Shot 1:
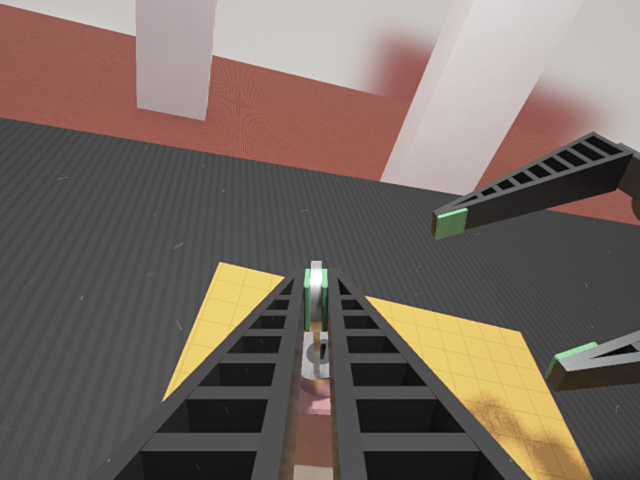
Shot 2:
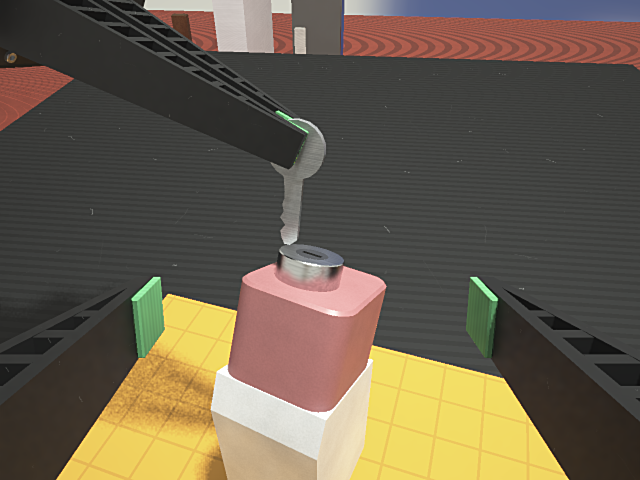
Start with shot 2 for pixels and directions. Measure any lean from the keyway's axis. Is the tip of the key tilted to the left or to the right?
The tip is tilted to the right.

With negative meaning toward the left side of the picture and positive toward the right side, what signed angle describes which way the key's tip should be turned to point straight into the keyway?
-5°

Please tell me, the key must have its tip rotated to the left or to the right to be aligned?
To the left.

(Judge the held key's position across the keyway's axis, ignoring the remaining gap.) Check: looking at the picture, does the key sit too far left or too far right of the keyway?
Too far left

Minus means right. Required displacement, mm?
-11.8 mm

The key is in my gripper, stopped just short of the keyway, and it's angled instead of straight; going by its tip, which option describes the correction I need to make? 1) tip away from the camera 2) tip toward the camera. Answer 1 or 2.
2

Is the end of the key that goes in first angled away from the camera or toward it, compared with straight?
away

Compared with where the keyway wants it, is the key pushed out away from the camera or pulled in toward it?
Pushed out

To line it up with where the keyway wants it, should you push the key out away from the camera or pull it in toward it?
Pull in

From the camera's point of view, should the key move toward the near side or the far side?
Toward the near side.

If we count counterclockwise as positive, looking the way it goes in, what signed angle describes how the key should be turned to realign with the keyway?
-10°
